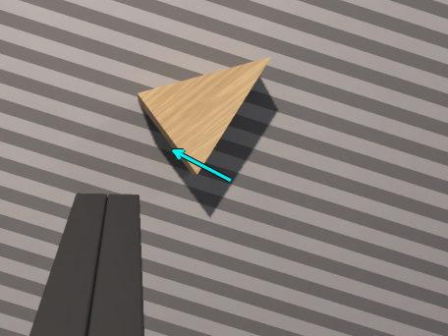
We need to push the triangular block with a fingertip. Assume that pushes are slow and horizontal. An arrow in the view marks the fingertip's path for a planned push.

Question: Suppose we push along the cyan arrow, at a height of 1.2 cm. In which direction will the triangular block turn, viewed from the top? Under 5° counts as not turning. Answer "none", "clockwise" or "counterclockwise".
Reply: clockwise
